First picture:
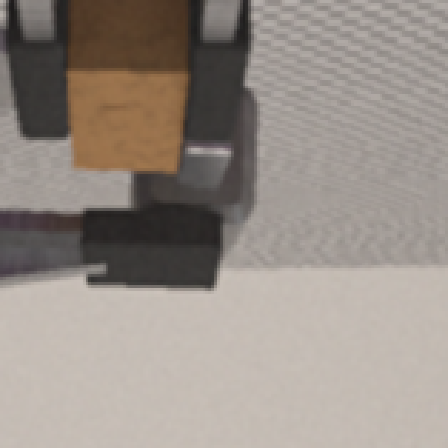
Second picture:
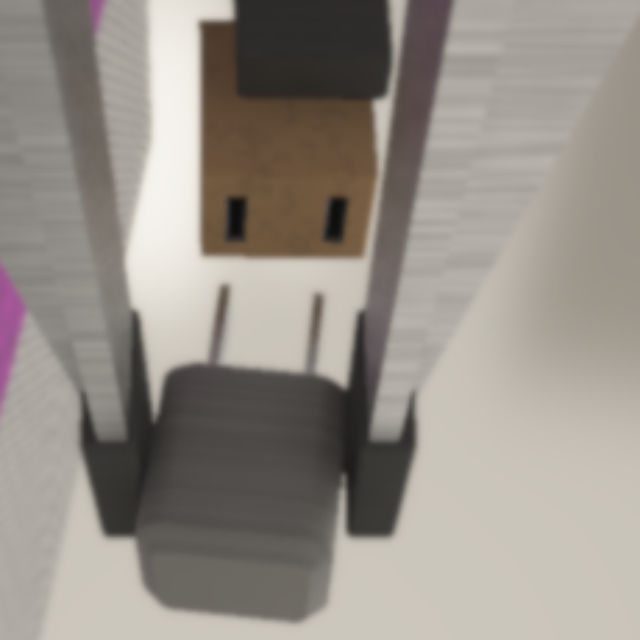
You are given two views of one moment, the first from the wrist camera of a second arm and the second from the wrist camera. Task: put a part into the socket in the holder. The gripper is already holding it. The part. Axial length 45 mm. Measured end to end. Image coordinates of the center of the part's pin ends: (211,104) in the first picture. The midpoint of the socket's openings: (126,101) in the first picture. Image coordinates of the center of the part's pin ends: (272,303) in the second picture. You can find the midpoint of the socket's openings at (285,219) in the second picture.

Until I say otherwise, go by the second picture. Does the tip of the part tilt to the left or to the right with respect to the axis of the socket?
right

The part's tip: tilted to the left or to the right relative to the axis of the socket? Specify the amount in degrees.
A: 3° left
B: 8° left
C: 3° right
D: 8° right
D

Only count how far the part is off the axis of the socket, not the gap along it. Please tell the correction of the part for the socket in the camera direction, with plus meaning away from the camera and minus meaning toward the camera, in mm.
-12.0 mm

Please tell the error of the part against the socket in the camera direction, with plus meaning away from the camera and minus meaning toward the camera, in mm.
+12.0 mm

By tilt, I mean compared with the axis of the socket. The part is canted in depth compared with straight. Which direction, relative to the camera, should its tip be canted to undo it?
Toward the camera
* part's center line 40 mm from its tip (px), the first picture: (184,191)
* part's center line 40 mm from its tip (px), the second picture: (236,556)
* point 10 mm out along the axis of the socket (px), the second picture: (287,283)
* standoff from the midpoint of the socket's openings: 2.6 mm
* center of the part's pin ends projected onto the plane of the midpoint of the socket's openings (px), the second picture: (271,287)
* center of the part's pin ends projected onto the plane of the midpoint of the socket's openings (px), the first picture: (212,95)

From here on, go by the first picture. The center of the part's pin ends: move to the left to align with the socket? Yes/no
yes

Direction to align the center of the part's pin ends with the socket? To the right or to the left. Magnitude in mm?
left, 12.0 mm

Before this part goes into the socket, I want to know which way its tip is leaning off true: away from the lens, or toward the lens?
Toward the lens

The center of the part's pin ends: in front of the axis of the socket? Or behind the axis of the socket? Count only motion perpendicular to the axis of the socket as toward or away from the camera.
behind
